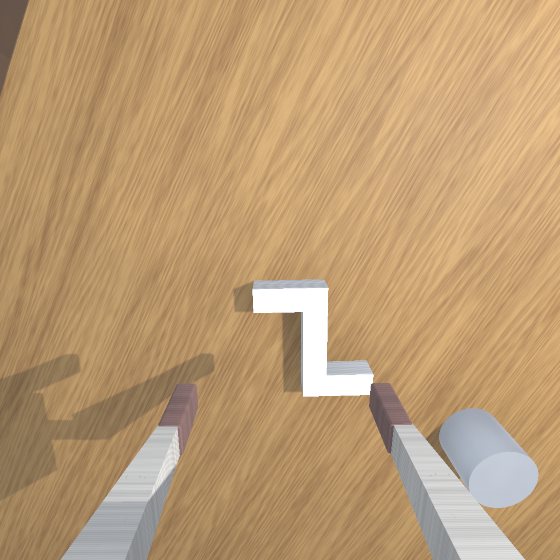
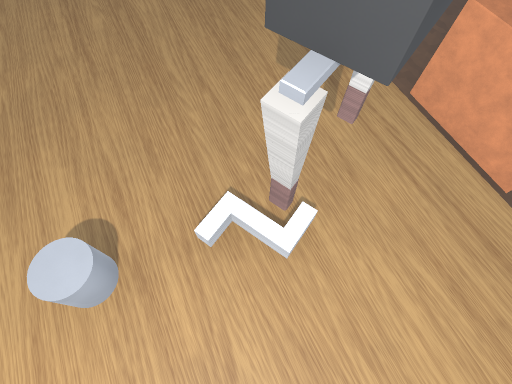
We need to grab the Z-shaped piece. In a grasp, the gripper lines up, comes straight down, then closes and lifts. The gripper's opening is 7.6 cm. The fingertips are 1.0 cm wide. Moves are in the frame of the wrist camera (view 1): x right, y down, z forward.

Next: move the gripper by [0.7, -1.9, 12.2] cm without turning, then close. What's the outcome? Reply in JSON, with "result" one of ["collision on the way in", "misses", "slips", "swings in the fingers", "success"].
{"result": "success"}
